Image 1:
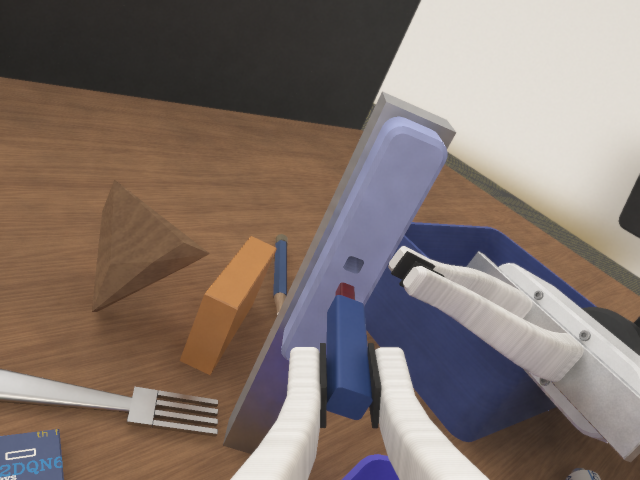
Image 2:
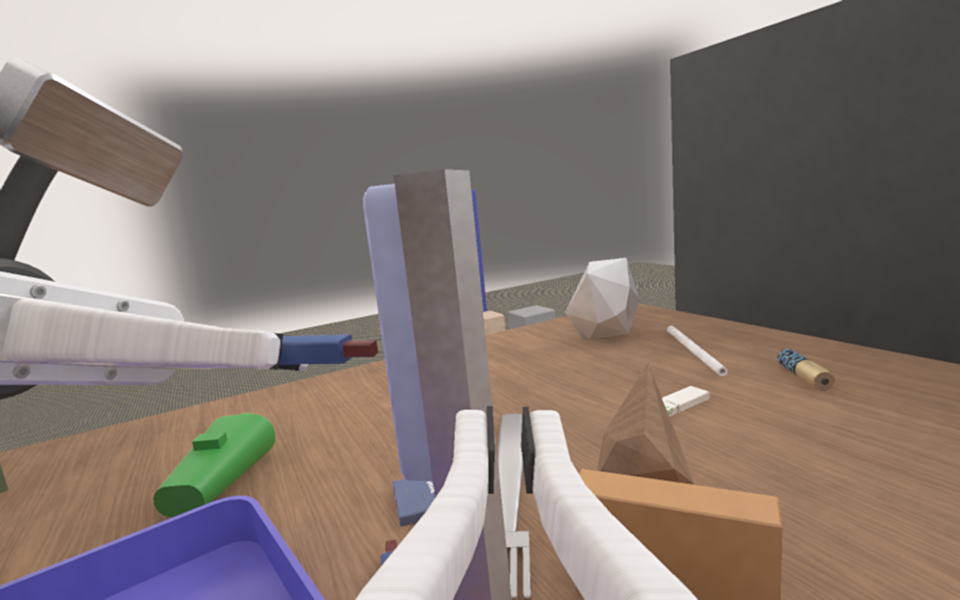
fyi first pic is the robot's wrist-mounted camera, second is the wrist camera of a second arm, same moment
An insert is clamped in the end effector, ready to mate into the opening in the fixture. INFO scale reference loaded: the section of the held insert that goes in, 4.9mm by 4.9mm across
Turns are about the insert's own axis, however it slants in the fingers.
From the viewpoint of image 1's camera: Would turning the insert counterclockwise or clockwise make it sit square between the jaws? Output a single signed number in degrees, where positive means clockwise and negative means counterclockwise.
-22
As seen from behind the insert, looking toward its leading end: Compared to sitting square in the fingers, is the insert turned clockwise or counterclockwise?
Clockwise
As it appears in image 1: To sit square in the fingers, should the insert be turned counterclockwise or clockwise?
Counterclockwise
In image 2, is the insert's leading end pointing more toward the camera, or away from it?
Toward
